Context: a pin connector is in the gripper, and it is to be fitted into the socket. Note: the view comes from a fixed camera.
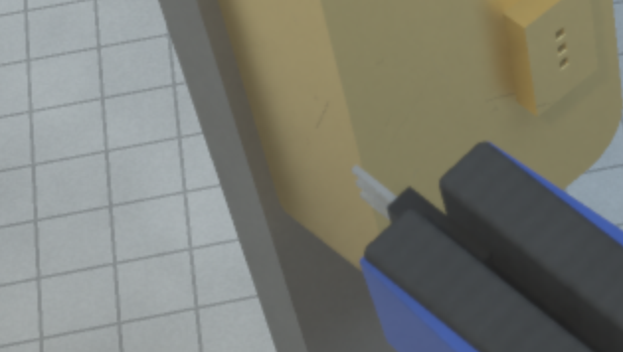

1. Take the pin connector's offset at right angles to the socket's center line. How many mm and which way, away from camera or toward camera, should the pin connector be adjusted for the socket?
24.1 mm away from the camera.
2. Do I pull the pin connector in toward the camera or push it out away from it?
Push it out away from the camera, 24.1 mm.
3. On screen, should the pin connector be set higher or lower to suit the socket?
higher
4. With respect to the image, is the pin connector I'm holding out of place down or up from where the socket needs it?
down
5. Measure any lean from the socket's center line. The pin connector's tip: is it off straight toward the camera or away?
Toward, by 6°.
